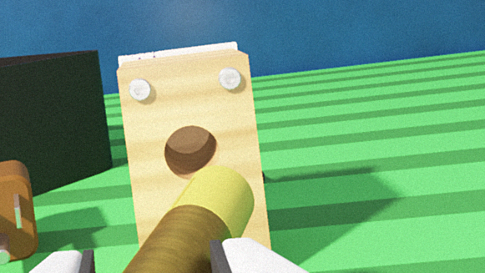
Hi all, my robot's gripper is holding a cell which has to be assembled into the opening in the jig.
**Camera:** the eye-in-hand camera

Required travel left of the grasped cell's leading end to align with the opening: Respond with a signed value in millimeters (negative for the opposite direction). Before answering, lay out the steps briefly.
Tip at (220, 197), opening at (191, 152)
Gap along the axis ≈ 38.4 mm
Pushed straight in, it lands at (206, 157)
Its miss has a component of 14.9 px right
Scale that way ≈ 3.77 px/mm
Offset = 14.9 / 3.77 = 4.0 mm
Answer: 4.0
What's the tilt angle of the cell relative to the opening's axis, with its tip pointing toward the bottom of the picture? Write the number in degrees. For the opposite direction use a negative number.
-9
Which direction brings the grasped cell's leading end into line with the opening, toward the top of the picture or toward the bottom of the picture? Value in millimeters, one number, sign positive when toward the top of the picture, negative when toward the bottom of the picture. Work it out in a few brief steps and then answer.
Tip at (220, 197), opening at (191, 152)
Gap along the axis ≈ 38.4 mm
Pushed straight in, it lands at (206, 157)
Its miss has a component of 4.3 px toward the bottom of the picture
Scale that way ≈ 3.72 px/mm
Offset = 4.3 / 3.72 = 1.2 mm
Answer: 1.2
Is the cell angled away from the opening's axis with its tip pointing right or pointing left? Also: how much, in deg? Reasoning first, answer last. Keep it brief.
Tip at (220, 197)
20 mm back along its center line: (193, 242)
If it were straight, that would be at (231, 228)
The difference has a component of 37.1 px left
At about 5.61 px/mm, that's 37.1 / 5.61 = 6.6 mm
Its rear end leans asin(6.6 / 20) = 19° that way, so its tip points right
Answer: Right, 19 degrees
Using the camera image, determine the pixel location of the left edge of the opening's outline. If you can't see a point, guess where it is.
(164, 152)
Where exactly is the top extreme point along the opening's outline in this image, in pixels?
(191, 125)
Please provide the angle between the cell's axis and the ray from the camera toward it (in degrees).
28 degrees
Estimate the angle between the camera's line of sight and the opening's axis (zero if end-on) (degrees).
12 degrees
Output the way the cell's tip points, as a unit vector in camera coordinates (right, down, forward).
[0.37, -0.21, 0.91]
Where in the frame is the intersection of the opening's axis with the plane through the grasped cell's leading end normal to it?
(201, 191)
